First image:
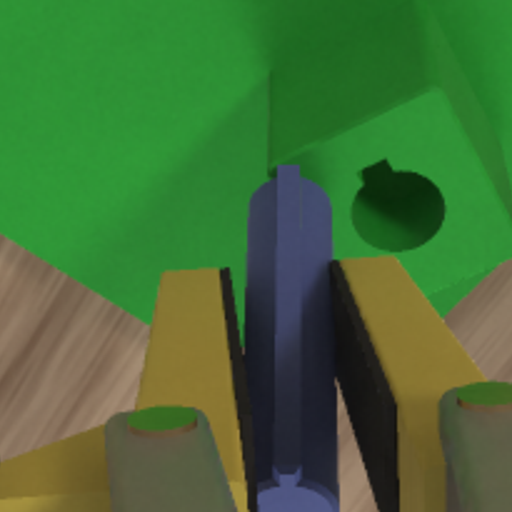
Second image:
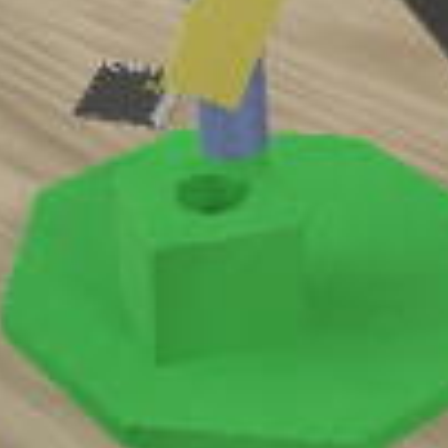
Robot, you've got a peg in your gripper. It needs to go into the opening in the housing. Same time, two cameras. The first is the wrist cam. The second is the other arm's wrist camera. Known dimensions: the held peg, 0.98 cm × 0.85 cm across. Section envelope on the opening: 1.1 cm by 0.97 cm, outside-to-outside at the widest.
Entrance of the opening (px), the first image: [398, 212]
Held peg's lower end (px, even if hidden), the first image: [290, 207]
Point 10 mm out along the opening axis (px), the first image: [404, 266]
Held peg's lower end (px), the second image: [230, 147]
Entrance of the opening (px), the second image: [209, 193]
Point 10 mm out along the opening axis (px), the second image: [209, 131]
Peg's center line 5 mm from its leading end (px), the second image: [227, 117]
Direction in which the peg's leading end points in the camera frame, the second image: [0.13, 0.87, 0.48]
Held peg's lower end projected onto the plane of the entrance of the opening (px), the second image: [230, 150]
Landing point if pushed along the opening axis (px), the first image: [290, 204]
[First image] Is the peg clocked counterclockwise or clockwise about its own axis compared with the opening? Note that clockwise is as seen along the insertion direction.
Clockwise
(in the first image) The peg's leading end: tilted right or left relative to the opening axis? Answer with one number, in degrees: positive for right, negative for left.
1.1
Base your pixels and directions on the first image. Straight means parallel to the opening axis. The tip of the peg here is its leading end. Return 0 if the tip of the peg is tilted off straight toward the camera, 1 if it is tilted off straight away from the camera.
0
